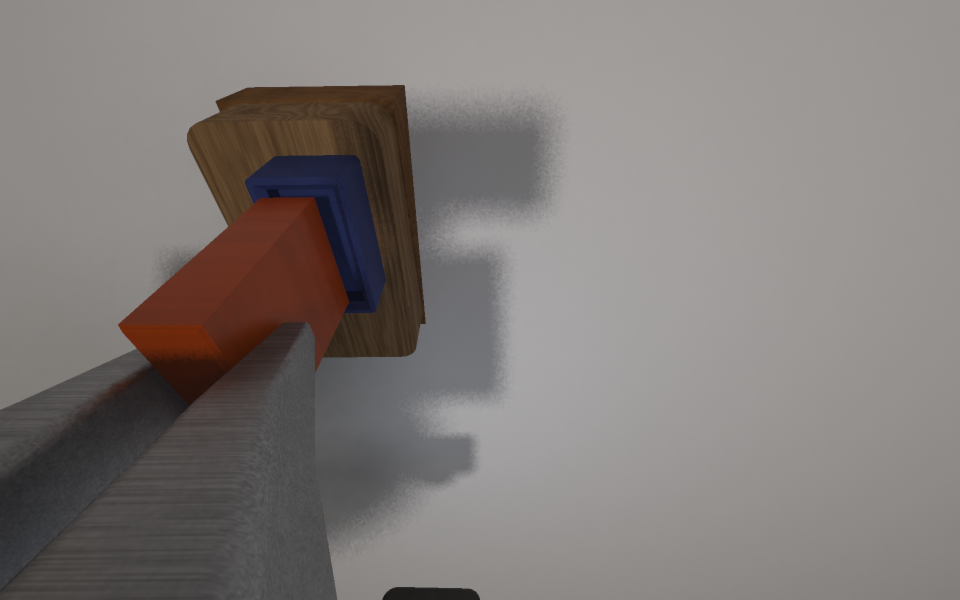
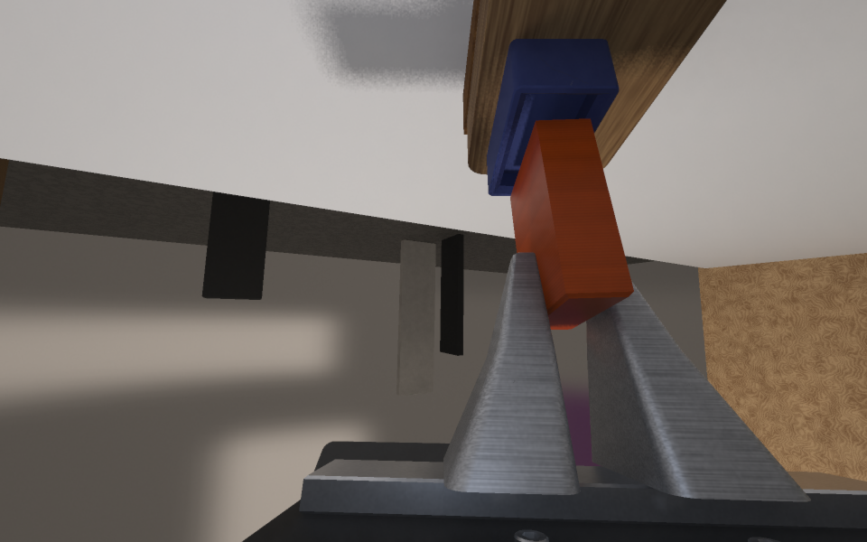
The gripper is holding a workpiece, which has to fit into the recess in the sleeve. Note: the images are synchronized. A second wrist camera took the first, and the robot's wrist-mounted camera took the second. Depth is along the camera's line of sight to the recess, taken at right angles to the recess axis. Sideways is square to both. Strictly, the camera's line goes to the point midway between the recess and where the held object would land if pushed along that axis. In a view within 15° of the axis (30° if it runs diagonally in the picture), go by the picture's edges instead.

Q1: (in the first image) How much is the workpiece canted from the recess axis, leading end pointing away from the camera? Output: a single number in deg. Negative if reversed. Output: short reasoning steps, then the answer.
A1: Leading end at (310, 253)
30 mm back along its center line: (255, 332)
If it were straight, that would be at (260, 331)
The difference has a component of 2.8 px away from the camera
At about 3.09 px/mm, that's 2.8 / 3.09 = 0.9 mm
Its rear end leans asin(0.9 / 30) = 2° that way, so its leading end points toward the camera
So: -2

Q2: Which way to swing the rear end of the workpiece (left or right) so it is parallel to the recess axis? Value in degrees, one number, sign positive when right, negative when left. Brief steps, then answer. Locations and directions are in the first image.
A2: Leading end at (310, 253)
30 mm back along its center line: (255, 332)
If it were straight, that would be at (260, 331)
The difference has a component of 4.4 px left
At about 5.31 px/mm, that's 4.4 / 5.31 = 0.8 mm
Its rear end leans asin(0.8 / 30) = 2° that way, so its leading end points right
So: 2

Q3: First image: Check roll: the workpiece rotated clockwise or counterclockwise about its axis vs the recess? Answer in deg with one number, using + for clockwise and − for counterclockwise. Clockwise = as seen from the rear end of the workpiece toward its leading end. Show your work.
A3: Across its leading end, its midline runs from (290, 253) to (331, 253)
Matched to the recess, that would run from (289, 253) to (331, 253)
So it's rolled about 1° counterclockwise
So: -1
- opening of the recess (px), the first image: (318, 255)
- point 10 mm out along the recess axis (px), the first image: (305, 276)
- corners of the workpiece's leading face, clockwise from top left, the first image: (267, 199), (313, 199), (346, 297), (308, 297)
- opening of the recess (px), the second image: (540, 153)
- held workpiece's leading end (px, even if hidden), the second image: (543, 162)
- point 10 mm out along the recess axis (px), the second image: (544, 182)
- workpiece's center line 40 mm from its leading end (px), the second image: (566, 293)
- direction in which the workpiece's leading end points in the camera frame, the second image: [-0.02, -0.93, 0.37]
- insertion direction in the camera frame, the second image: [0.02, -0.93, 0.36]
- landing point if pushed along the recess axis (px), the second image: (542, 157)
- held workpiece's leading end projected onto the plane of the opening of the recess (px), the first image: (312, 250)

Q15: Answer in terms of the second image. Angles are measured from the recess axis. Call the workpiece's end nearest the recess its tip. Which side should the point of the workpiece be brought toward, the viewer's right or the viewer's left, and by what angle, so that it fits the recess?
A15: The viewer's right, 2°

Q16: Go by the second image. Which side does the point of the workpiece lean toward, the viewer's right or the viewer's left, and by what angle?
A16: The viewer's left, 2°
